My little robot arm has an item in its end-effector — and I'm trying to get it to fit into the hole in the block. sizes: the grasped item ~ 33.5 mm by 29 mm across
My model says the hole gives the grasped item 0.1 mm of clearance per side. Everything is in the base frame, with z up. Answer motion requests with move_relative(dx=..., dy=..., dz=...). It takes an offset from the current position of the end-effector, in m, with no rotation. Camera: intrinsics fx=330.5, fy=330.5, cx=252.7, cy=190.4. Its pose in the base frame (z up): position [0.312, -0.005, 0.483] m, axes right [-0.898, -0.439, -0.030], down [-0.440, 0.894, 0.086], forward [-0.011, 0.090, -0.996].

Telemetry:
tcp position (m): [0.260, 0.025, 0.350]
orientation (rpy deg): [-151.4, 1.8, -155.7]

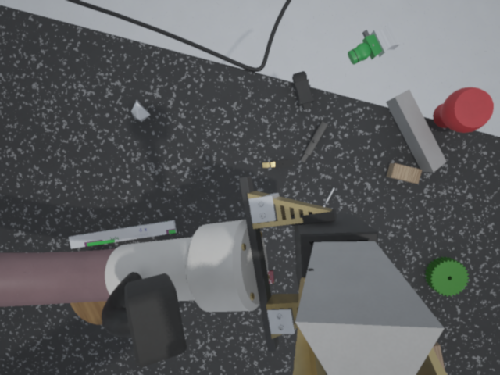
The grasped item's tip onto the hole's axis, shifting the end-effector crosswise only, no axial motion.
move_relative(dx=0.002, dy=0.001, dz=0.000)
